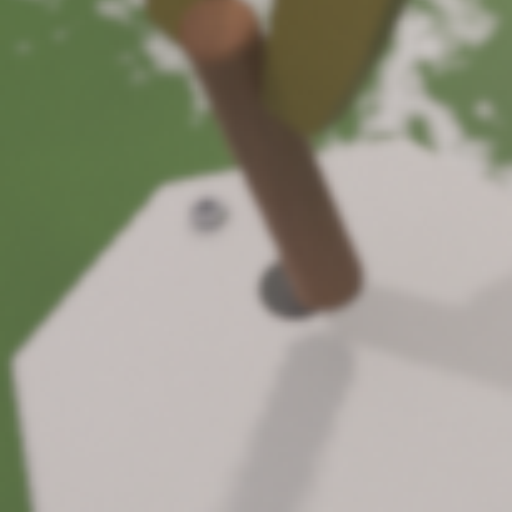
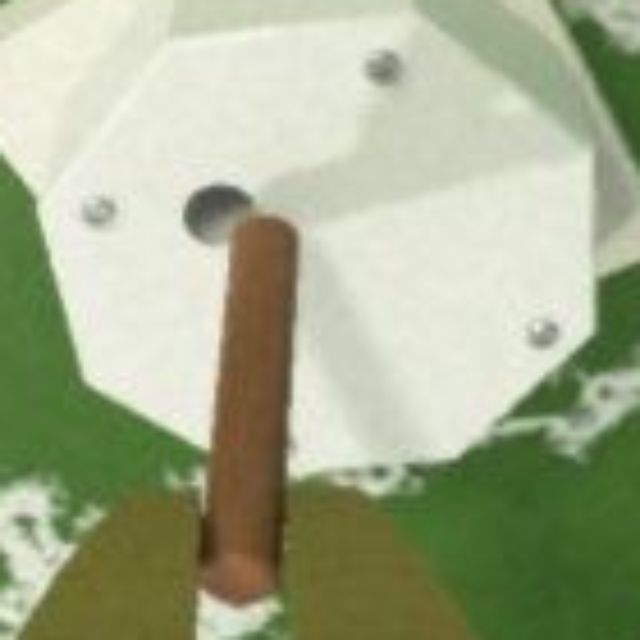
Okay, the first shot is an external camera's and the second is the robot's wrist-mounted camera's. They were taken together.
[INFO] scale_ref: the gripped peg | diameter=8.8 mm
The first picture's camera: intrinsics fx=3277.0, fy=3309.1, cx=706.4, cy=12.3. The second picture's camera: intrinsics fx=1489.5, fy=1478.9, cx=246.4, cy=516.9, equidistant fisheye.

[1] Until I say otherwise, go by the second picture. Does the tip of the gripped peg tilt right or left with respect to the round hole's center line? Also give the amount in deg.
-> 2° right
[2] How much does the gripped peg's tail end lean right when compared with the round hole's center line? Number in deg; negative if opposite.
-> -2
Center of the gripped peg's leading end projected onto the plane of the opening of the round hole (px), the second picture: (266, 214)
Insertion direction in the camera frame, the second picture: [0.02, -0.69, 0.72]
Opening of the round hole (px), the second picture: (220, 216)
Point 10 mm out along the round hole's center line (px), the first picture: (289, 237)
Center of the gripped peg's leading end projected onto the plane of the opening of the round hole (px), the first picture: (335, 310)
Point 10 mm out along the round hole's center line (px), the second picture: (218, 258)
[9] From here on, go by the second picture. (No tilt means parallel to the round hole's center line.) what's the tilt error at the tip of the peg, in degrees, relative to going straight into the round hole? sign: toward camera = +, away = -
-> +8°
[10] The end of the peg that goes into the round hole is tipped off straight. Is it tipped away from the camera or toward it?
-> toward
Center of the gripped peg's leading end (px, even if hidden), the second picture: (265, 237)
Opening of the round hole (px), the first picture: (298, 286)
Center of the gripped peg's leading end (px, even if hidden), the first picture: (331, 283)
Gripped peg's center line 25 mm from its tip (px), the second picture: (254, 379)
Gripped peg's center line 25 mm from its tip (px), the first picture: (282, 171)
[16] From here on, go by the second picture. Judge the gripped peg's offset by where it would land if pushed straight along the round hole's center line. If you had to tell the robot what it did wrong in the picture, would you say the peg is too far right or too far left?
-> I'd say it's too far right.
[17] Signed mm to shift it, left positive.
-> 6 mm
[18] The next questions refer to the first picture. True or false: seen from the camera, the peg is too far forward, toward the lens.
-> True
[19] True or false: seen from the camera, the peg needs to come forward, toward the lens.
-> False
